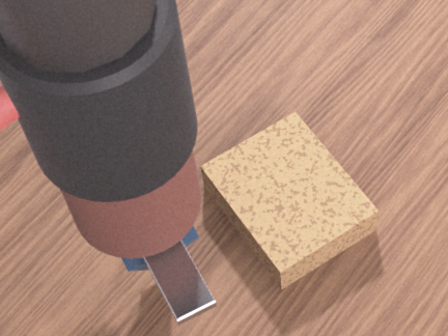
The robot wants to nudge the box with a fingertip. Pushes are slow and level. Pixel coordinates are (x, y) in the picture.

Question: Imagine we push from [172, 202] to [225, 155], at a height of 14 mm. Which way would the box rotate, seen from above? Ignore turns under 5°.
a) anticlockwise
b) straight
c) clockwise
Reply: c
